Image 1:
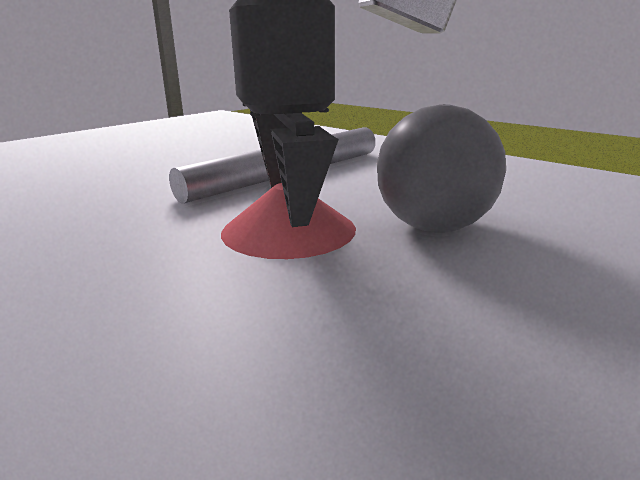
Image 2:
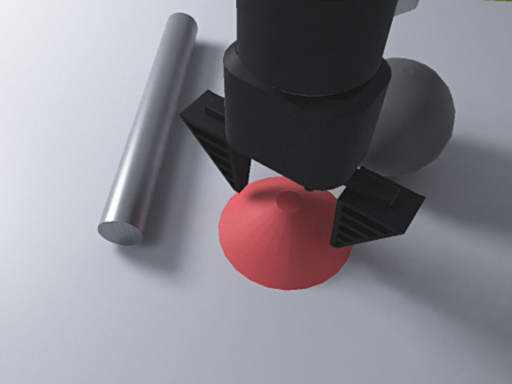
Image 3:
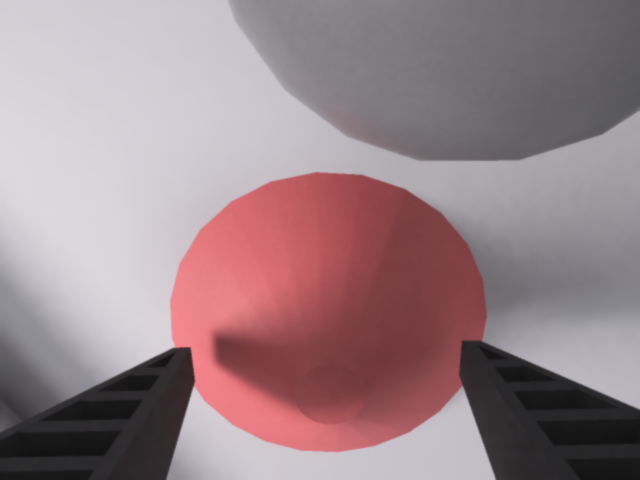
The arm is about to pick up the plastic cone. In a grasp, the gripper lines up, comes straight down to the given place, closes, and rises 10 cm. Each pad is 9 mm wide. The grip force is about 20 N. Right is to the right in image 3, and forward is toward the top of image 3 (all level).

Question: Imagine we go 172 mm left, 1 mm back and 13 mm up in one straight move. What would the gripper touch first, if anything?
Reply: The plastic cone
